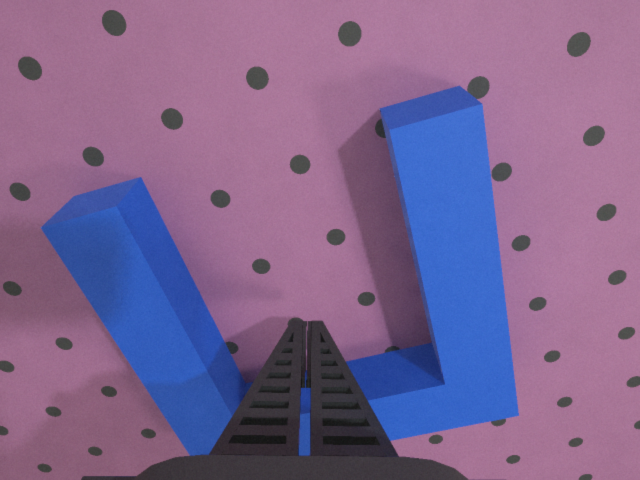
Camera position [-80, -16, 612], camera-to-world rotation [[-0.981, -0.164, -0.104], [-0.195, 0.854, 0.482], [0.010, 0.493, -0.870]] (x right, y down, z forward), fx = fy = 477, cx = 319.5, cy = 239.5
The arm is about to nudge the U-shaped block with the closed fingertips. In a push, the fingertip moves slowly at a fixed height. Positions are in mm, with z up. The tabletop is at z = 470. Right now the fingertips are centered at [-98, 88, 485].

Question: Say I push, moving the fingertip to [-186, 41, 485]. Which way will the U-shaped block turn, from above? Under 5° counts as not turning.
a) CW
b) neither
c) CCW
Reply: a

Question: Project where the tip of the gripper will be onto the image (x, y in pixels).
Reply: [609, 252]
